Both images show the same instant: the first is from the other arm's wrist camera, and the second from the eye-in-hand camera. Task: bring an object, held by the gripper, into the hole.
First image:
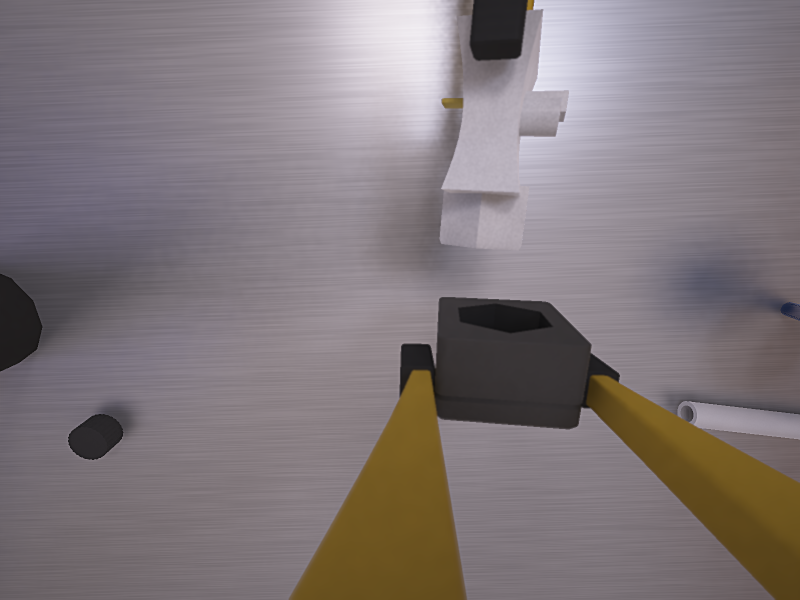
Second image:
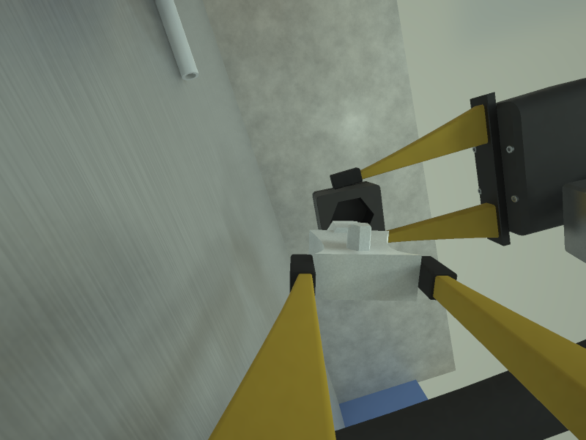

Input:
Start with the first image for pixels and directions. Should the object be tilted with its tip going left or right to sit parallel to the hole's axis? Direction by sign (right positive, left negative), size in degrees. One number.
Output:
2.0
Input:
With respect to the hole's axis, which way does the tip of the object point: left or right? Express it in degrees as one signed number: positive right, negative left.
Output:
-2.0
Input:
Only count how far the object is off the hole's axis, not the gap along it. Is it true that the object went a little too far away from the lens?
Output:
Yes
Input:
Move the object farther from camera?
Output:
No
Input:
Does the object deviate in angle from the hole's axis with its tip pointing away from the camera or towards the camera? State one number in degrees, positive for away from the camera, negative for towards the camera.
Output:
-3.6
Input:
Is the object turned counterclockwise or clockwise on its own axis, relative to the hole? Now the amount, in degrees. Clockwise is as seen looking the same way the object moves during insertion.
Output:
Clockwise, 11.6 deg
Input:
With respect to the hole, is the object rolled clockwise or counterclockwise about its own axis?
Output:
Clockwise
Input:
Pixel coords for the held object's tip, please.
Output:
(481,246)
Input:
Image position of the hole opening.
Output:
(502,316)
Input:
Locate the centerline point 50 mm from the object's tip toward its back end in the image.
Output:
(499,81)
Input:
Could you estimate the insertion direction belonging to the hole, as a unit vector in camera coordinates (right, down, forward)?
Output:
[-0.02, 0.96, 0.27]
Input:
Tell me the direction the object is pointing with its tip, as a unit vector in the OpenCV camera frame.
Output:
[-0.07, 0.97, 0.22]
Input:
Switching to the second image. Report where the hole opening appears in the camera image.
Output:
(352,218)
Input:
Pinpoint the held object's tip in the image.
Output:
(343,240)
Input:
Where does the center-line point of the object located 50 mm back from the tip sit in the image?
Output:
(361,270)
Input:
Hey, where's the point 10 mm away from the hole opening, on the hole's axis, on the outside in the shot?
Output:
(356,222)
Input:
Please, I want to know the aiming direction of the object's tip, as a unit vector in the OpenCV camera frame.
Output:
[0.01, -0.21, 0.98]
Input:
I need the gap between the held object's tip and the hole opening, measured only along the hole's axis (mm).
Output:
20.5 mm
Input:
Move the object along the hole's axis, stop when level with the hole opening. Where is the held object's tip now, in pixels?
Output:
(336,231)
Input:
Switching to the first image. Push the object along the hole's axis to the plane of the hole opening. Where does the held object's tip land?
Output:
(476,305)
